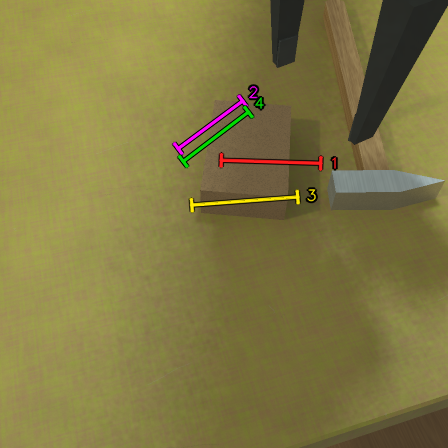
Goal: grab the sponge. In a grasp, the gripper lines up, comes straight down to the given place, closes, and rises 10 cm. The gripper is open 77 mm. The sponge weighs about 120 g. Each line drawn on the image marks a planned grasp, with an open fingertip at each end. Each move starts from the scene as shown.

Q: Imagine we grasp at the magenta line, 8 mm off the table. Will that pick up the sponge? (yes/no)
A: no

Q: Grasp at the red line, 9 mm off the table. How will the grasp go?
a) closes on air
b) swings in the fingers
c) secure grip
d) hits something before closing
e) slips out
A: d

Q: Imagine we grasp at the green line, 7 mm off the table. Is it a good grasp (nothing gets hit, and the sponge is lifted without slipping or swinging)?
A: No.
